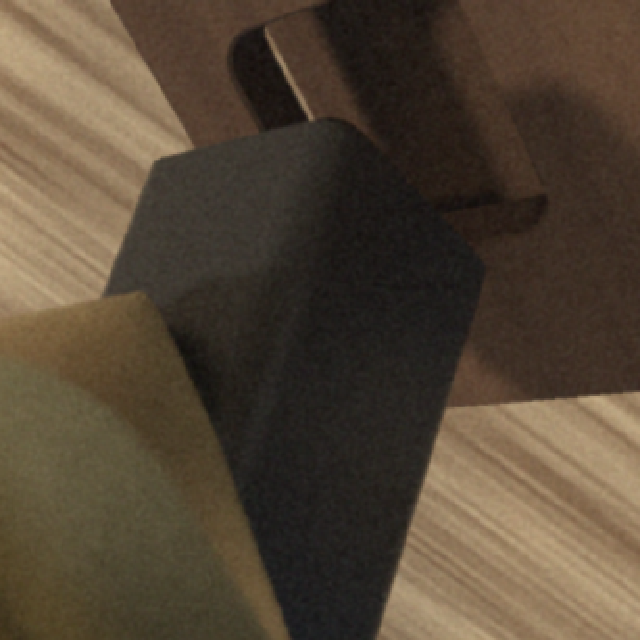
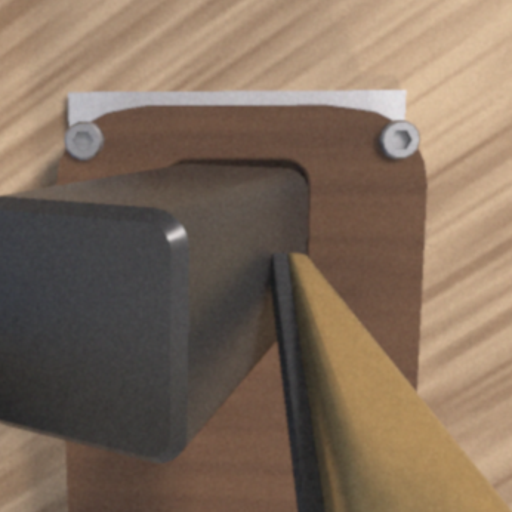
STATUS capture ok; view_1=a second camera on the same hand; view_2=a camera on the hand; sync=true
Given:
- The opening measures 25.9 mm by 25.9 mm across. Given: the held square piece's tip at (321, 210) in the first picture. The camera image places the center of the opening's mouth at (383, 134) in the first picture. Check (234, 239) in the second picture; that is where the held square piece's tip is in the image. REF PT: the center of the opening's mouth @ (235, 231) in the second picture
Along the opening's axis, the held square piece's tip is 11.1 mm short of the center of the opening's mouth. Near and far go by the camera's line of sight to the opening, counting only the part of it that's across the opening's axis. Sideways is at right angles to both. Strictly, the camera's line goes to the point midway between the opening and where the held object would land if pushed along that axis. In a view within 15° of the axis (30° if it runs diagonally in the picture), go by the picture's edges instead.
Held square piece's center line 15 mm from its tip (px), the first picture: (271, 357)
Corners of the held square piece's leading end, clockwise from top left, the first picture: (157, 158), (344, 112), (487, 263), (303, 287)
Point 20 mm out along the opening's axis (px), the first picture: (280, 263)
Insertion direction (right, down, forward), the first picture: [0.49, -0.70, 0.51]
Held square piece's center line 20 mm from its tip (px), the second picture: (185, 265)
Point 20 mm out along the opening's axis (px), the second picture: (240, 260)
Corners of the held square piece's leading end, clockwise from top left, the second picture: (174, 170), (302, 176), (298, 312), (173, 296)
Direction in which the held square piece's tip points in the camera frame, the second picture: [0.40, -0.10, 0.91]
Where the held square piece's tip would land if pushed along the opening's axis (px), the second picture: (232, 225)
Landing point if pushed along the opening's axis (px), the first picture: (376, 141)
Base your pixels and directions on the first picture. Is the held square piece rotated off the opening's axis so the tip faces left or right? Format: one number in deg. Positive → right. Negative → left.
-17
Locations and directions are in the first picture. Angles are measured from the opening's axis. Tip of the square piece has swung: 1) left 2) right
1
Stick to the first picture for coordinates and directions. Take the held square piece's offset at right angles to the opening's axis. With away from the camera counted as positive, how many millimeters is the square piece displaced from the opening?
1.2 mm
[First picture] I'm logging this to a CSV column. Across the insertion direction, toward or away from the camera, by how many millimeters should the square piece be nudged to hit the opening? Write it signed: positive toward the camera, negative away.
1.2
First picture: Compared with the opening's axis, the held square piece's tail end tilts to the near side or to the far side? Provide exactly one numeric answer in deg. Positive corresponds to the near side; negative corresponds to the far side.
-13
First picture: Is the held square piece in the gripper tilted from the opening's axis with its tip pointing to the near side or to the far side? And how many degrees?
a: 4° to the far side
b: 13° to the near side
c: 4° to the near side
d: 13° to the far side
b
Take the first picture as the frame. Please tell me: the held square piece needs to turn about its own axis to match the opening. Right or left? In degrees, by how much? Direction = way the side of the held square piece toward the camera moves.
0°
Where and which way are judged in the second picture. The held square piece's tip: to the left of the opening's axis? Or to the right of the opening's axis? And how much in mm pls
Left, 0.5 mm
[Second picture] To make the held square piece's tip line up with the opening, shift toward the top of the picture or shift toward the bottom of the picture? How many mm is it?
Down, 1.1 mm
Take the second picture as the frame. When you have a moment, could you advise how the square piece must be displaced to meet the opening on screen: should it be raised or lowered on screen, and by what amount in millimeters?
Lowered, 1.1 mm
